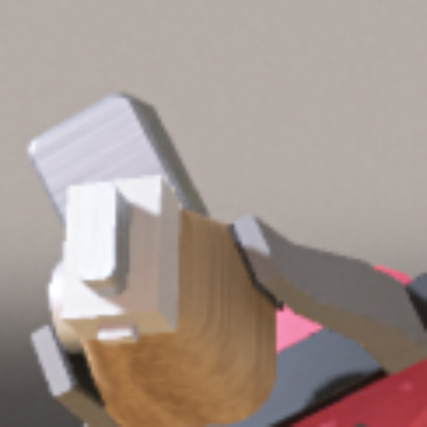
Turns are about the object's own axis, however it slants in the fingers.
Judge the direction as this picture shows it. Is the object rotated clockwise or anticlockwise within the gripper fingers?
Clockwise
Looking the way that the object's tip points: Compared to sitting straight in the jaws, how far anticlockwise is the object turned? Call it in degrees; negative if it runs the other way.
23
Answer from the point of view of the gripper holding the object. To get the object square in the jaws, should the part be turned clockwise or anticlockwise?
Clockwise
